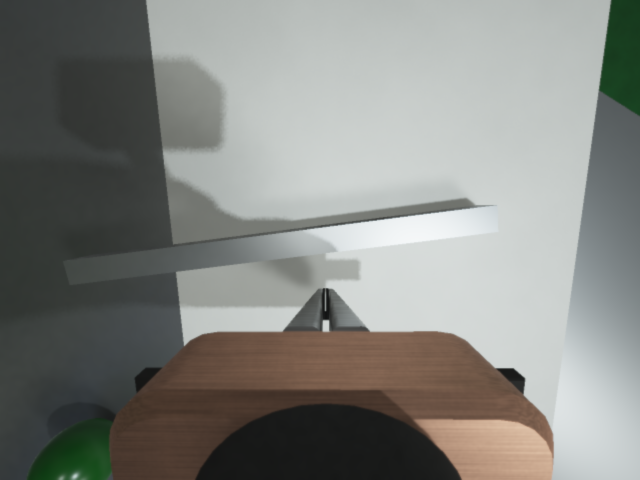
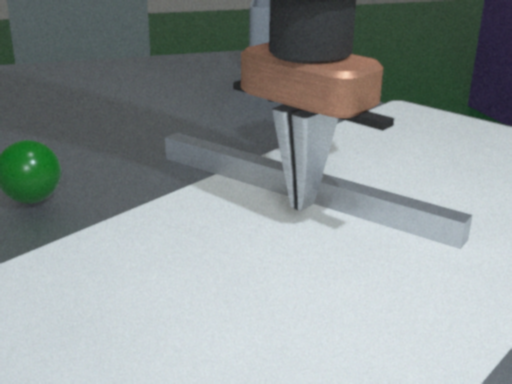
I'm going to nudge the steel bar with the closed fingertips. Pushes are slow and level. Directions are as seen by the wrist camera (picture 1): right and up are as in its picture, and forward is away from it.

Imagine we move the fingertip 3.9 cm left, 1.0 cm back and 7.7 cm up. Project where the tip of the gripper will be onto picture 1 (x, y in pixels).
(264, 181)

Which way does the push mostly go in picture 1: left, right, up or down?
up

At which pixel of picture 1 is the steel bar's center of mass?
(277, 244)

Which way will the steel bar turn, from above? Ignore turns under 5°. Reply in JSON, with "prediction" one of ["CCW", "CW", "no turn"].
{"prediction": "CCW"}

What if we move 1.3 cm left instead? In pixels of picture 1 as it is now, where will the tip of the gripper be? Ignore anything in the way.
(306, 299)

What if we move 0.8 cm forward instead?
(325, 296)

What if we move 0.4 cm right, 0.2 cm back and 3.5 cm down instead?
(332, 353)

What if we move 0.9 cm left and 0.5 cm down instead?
(312, 307)
